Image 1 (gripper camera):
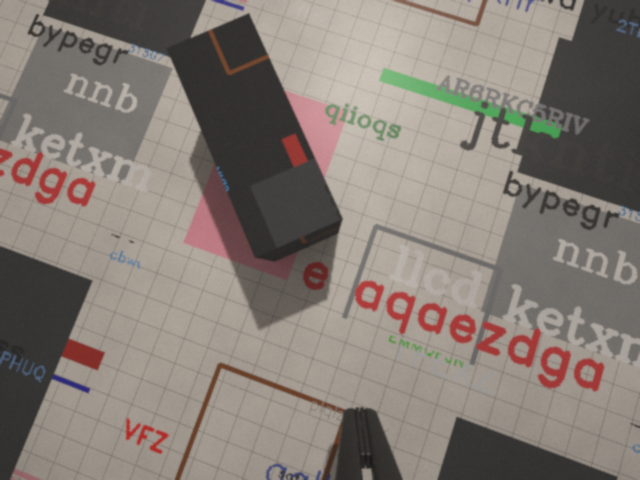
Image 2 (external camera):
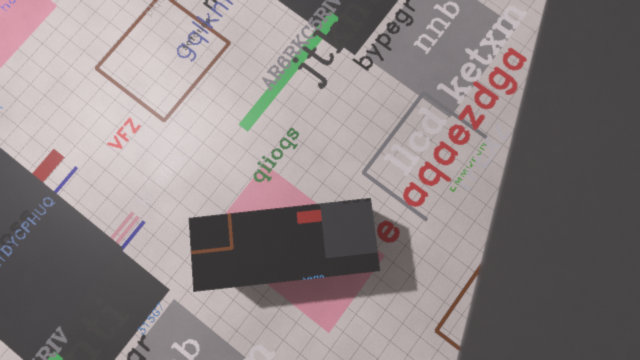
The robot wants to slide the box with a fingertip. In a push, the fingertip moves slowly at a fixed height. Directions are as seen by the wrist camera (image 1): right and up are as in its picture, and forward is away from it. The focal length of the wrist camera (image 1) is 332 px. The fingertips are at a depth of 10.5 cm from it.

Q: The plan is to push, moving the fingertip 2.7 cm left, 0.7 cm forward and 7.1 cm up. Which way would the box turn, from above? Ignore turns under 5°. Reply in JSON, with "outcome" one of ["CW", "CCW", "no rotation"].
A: {"outcome": "no rotation"}

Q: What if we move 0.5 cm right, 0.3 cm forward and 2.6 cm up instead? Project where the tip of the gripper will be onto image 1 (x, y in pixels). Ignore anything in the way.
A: (374, 328)

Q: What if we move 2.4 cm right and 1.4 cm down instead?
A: (434, 457)

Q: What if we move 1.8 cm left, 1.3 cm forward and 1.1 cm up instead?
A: (303, 362)
